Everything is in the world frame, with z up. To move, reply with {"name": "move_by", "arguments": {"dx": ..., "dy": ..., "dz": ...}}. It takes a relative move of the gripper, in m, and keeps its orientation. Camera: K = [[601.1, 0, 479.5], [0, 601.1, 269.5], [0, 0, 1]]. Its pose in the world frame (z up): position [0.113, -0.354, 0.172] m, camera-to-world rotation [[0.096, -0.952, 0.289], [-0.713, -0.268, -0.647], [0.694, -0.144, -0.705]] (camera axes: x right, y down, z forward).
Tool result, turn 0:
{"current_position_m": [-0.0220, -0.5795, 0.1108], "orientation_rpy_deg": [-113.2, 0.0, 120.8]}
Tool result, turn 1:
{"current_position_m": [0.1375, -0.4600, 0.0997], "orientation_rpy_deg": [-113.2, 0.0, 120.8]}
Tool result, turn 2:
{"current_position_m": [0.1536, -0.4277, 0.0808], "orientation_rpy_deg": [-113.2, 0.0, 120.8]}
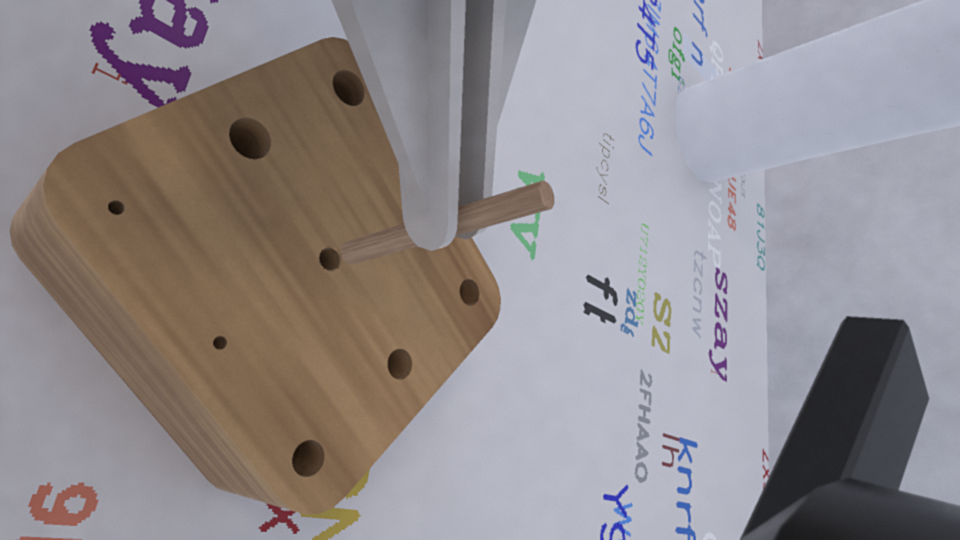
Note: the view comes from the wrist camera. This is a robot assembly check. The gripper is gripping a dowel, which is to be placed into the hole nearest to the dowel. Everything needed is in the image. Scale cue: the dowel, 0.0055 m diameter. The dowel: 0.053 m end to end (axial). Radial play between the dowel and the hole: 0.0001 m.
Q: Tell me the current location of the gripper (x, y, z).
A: [0.1536, -0.4277, 0.0808]
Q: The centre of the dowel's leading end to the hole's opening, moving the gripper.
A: {"name": "move_by", "arguments": {"dx": 0.0008, "dy": -0.0014, "dz": -0.0108}}
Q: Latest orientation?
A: [-113.2, 0.0, 120.8]
